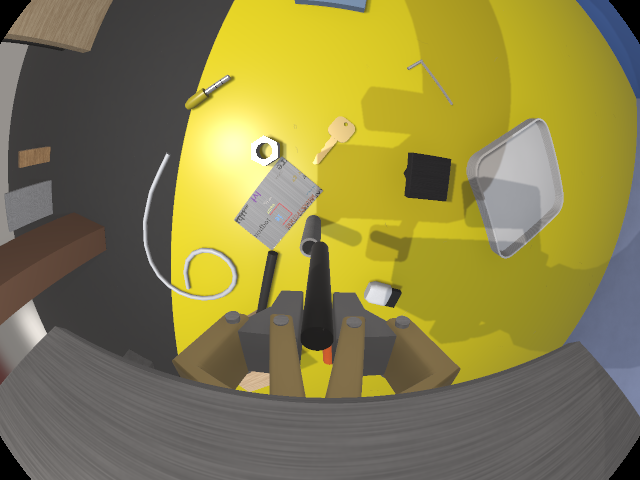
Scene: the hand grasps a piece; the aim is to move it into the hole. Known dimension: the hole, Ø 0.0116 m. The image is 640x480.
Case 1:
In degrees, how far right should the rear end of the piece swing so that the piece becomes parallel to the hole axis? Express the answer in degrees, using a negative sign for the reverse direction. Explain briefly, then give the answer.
Tip at [320, 249]
50 mm back along its center line: [318, 287]
If it were straight, that would be at [319, 290]
The difference has a component of 0.5 px left
At about 2.16 px/mm, that's 0.5 / 2.16 = 0.2 mm
Its rear end leans asin(0.2 / 50) = 0° that way
Final answer: 0

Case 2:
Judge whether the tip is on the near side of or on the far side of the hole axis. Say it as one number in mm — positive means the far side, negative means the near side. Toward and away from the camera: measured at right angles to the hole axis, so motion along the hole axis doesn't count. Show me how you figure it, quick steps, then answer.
Tip at [320, 249], hole at [310, 248]
Gap along the axis ≈ 20.5 mm
Pushed straight in, it lands at [320, 238]
Its miss has a component of 10.2 px to the near side
Scale that way ≈ 1.25 px/mm
Offset = 10.2 / 1.25 = 8.2 mm
Final answer: -8.2

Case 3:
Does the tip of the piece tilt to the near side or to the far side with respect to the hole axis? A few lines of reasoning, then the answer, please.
If it were straight, the piece would be seen about 22° from end-on
It's seen about 21° from end-on
Its rear end leans 22 - 21 = 1° to the near side, so its tip points to the far side
Final answer: Far side
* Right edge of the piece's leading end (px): [328, 249]
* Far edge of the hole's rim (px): [309, 255]
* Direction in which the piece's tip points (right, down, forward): [0.01, -0.32, 0.95]
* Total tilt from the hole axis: 2°
